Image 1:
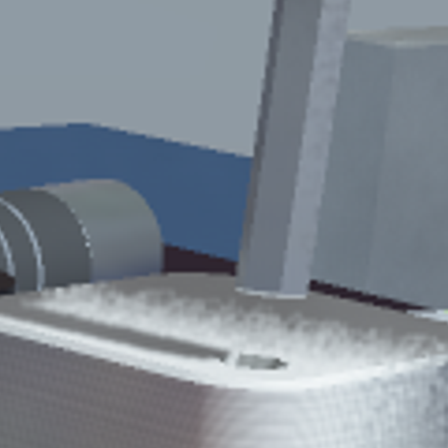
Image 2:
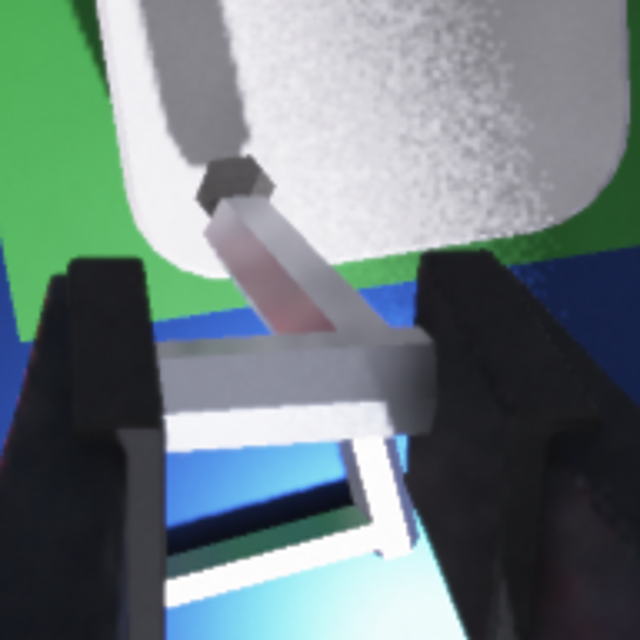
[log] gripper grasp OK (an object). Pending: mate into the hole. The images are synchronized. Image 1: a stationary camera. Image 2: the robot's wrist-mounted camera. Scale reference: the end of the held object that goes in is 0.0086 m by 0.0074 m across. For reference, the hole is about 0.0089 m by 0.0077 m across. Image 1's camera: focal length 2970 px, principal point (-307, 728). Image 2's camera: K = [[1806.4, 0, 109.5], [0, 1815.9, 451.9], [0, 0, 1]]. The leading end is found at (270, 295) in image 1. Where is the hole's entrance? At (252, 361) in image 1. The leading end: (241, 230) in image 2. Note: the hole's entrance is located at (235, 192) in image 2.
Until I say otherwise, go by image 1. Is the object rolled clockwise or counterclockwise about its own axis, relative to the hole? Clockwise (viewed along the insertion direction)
clockwise
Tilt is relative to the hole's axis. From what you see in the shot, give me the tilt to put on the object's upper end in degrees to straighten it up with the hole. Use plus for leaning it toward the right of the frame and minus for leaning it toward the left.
-2°
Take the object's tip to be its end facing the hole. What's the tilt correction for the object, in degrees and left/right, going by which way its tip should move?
2° right
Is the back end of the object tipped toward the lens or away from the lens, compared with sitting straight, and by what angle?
Away from the lens, 8°
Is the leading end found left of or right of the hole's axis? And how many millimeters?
right, 1.1 mm
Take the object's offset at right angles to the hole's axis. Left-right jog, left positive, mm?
1.1 mm
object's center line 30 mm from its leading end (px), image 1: (308, 28)
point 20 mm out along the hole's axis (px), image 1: (272, 189)
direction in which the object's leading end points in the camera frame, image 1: [-0.10, 0.97, 0.22]
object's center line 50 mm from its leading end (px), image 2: (375, 388)
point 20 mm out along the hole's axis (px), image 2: (253, 254)
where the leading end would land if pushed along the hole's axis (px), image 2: (234, 206)
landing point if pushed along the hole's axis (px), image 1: (262, 364)
